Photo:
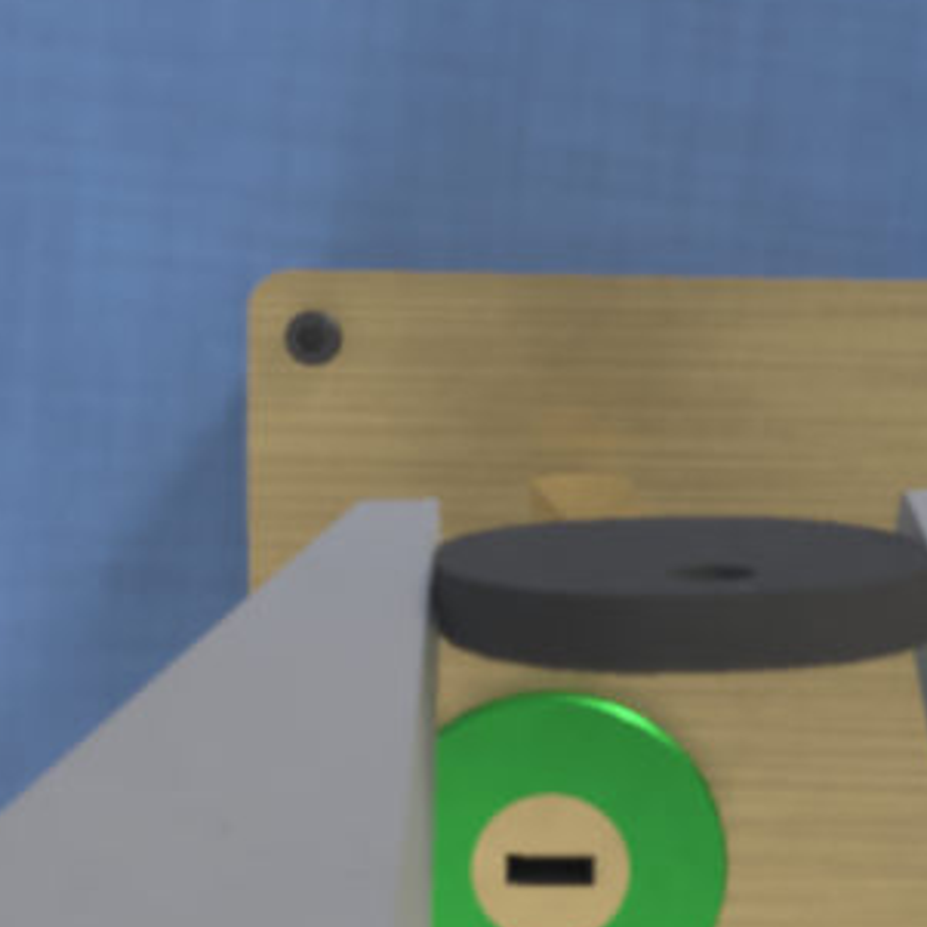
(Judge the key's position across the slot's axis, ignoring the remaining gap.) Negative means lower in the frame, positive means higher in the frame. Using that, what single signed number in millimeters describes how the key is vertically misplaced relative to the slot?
+33.1 mm

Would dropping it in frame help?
Yes

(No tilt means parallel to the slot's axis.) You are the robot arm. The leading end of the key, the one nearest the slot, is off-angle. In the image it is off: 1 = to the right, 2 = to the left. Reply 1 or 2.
2

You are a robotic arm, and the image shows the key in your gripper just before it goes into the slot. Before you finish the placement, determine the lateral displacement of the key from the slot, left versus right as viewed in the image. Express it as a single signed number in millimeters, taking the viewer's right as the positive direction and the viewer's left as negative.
+1.6 mm

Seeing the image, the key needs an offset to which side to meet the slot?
The left
